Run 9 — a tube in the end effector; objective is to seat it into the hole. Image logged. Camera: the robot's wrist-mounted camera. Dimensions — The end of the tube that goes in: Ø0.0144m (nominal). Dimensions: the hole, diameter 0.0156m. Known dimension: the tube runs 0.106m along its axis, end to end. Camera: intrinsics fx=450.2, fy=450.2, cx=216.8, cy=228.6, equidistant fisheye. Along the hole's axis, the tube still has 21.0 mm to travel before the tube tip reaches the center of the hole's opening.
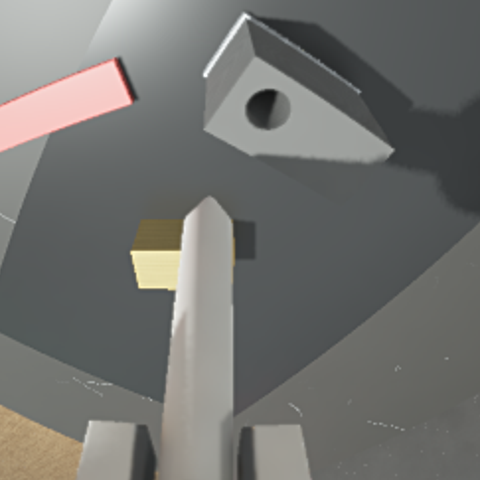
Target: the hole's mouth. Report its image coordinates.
(268, 110)

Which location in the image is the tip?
(209, 201)

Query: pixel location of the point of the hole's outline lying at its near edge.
(267, 89)

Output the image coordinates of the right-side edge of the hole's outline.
(291, 109)

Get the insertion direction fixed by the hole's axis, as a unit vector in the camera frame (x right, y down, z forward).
[0.00, -0.64, 0.77]

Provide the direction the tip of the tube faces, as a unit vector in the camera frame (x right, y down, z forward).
[0.02, -0.63, 0.78]

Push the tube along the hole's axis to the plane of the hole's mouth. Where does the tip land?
(210, 166)

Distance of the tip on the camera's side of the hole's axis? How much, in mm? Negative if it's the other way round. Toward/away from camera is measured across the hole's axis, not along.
-21

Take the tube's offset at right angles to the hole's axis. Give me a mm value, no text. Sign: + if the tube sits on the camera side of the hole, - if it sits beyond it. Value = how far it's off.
-21

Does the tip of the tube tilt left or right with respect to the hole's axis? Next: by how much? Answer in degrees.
Right, 1 degree

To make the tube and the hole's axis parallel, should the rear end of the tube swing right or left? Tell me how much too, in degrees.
Right, 1 degree
